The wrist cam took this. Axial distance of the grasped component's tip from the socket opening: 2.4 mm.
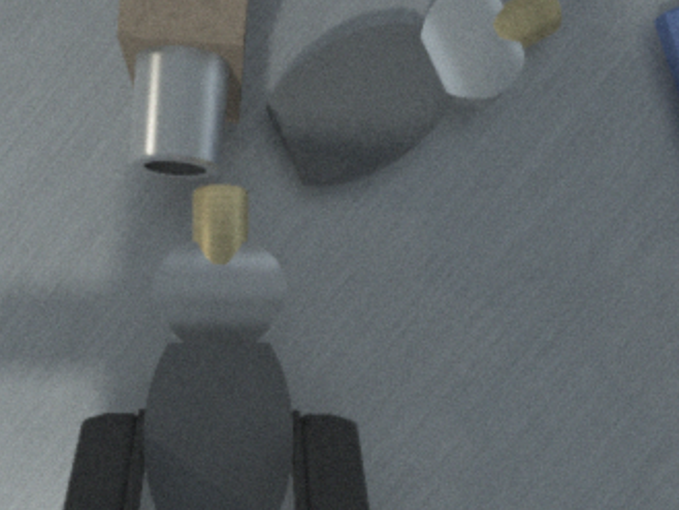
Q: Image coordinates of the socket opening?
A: (175, 168)
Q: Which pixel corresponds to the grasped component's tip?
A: (220, 191)
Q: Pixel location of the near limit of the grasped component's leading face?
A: (222, 184)
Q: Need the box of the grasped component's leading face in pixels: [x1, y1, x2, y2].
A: [193, 184, 248, 198]
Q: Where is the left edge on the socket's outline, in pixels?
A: (143, 165)
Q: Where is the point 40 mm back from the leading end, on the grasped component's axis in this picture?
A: (218, 502)
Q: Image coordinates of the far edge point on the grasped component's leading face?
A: (219, 198)
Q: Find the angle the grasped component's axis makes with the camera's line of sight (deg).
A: 76°
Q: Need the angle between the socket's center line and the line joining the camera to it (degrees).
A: 78°
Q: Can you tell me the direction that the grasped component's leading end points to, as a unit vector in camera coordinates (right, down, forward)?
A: [0.01, -1.00, -0.02]
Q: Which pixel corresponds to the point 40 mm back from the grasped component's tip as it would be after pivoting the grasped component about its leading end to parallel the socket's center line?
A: (197, 499)
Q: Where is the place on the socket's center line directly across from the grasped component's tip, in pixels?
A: (173, 187)
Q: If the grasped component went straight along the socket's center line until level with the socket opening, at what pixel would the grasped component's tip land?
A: (222, 172)
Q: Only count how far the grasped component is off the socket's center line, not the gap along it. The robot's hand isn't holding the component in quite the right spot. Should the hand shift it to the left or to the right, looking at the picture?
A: It should shift it to the left.
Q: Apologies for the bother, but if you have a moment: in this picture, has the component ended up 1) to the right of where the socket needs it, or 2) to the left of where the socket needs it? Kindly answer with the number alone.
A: 1
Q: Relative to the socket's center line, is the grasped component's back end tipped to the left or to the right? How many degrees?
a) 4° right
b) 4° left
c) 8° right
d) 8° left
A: a
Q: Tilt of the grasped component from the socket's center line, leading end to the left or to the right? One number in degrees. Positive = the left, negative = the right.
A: 4
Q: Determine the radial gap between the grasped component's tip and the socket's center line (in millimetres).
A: 6 mm
